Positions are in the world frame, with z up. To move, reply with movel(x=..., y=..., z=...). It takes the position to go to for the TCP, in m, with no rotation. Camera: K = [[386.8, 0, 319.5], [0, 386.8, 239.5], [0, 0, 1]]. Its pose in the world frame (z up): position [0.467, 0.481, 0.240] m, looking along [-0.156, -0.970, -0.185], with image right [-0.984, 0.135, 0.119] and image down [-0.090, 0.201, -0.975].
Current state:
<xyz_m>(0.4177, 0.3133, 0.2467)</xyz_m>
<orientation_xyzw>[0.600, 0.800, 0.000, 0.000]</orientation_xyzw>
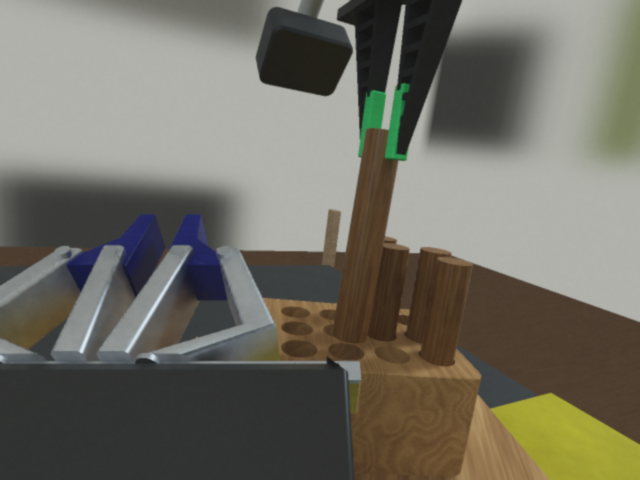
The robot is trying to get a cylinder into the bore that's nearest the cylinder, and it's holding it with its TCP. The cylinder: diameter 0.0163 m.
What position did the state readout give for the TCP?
(0.4177, 0.3133, 0.2467)
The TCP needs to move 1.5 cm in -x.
movel(x=0.4027, y=0.3133, z=0.2467)
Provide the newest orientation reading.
[0.600, 0.800, 0.000, 0.000]
